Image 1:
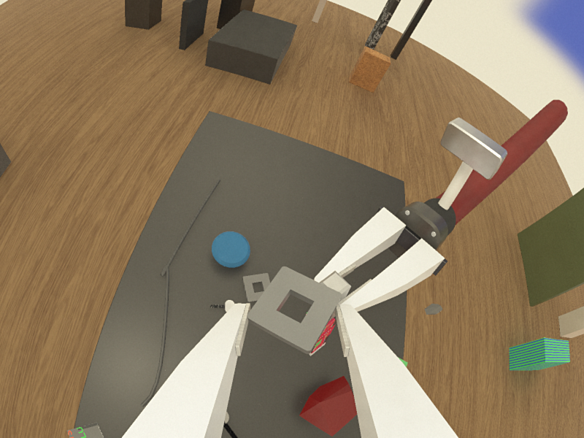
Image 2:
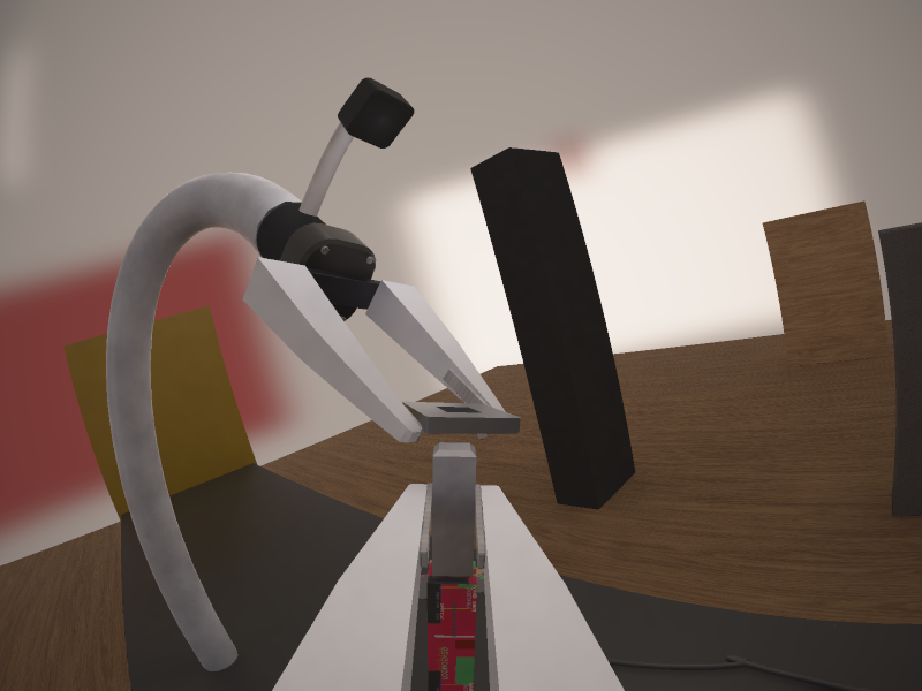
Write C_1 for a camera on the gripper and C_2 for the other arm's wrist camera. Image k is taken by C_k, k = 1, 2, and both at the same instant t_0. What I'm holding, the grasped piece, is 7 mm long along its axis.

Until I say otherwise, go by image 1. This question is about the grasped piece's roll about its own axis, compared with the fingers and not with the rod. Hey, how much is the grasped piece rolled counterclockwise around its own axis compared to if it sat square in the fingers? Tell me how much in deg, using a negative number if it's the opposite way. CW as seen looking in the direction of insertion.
-30

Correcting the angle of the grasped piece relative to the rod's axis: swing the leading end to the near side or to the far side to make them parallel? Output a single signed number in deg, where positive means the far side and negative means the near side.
1

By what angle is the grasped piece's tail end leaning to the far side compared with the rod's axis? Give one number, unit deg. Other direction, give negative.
1

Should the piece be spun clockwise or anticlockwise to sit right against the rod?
clockwise

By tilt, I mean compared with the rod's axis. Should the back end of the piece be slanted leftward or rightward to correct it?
It should be slanted rightward.

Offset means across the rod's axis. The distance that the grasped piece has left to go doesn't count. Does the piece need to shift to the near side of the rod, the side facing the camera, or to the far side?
far

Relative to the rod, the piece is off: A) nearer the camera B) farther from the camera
A
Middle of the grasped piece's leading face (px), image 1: [295, 310]
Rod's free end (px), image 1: [335, 283]
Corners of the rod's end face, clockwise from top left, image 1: [322, 282], [335, 272], [347, 284], [335, 294]
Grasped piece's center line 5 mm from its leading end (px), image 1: [295, 307]
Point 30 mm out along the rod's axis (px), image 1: [344, 258]
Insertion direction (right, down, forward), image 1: [-0.06, 0.65, 0.76]
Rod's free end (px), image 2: [454, 446]
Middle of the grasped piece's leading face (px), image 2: [457, 424]
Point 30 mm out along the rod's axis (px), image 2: [456, 367]
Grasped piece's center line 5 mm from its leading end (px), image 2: [458, 413]
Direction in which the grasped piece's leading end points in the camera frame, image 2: [-0.08, 1.00, 0.00]
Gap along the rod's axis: 2.0 mm
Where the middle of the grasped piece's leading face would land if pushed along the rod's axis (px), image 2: [457, 428]
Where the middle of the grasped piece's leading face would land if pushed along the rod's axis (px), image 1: [295, 311]

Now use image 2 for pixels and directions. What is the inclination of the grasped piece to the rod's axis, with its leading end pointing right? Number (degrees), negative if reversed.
-3

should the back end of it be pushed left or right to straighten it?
left
